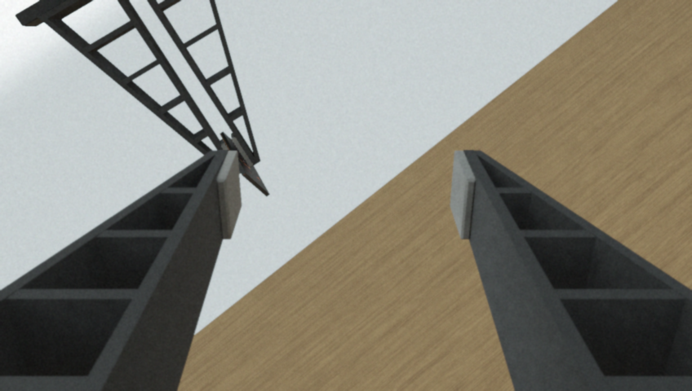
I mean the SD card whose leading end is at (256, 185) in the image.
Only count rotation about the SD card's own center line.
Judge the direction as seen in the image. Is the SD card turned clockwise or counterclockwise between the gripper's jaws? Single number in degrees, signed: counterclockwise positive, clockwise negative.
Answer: 8

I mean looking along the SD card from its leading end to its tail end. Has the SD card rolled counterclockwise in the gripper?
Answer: Yes

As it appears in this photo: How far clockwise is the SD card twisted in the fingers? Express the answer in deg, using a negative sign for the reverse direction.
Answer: -8

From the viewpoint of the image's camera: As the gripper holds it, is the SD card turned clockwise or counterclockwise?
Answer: Counterclockwise
